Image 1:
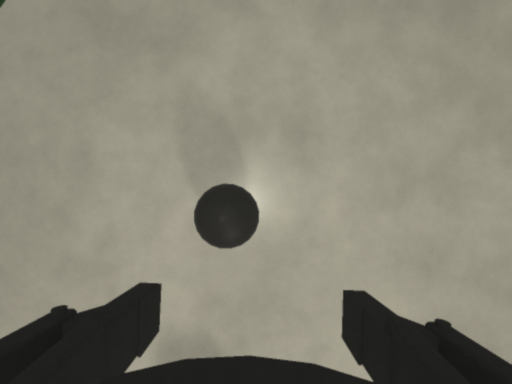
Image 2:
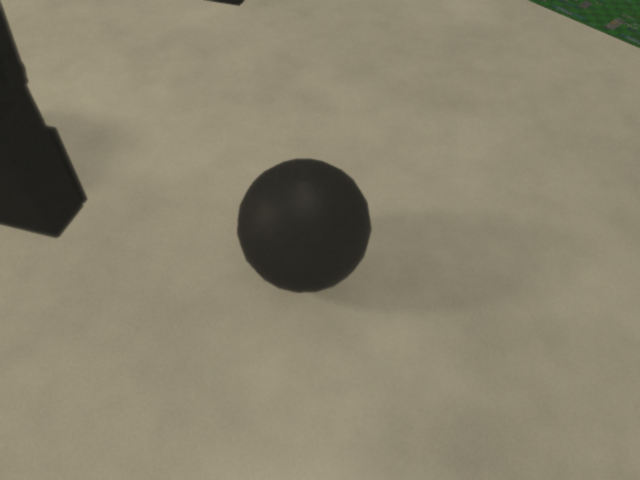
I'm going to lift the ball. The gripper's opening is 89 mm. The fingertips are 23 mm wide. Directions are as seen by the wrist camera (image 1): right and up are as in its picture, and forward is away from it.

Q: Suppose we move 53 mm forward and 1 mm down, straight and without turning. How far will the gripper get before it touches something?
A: All the way
